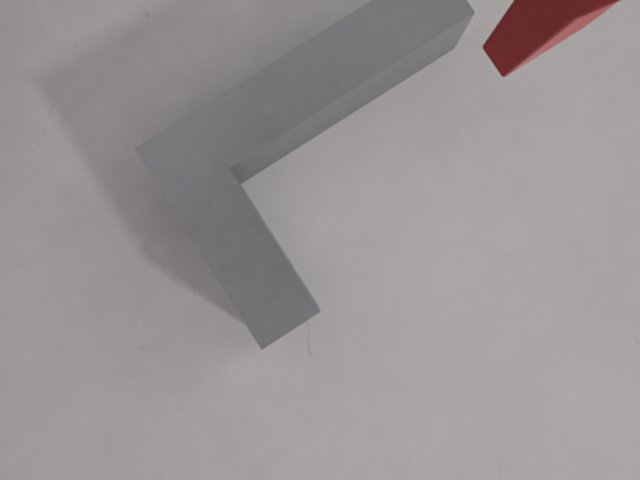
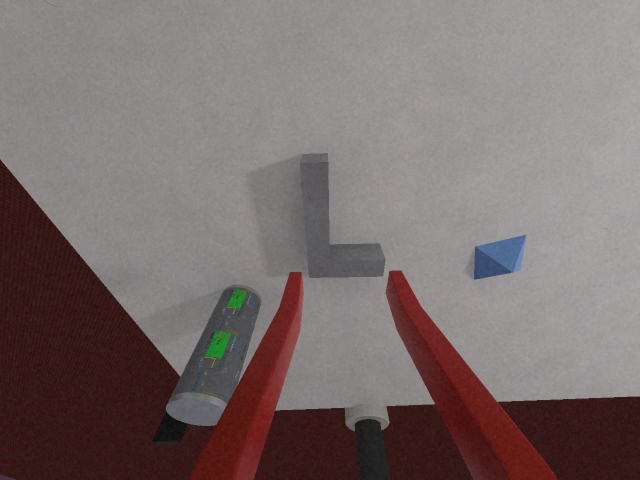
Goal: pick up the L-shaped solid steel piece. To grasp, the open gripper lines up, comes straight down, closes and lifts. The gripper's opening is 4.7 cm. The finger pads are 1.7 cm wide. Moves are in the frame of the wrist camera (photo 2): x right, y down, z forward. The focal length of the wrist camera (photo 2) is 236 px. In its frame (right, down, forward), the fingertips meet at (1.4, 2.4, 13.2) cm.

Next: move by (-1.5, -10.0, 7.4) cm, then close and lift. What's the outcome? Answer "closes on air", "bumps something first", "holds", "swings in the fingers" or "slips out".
swings in the fingers

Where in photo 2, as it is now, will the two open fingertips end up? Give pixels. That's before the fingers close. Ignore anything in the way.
(291, 153) and (345, 152)

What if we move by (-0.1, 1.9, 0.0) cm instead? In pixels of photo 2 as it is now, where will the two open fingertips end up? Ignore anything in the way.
(301, 317) and (385, 316)

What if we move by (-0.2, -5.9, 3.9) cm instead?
(303, 191) and (368, 190)
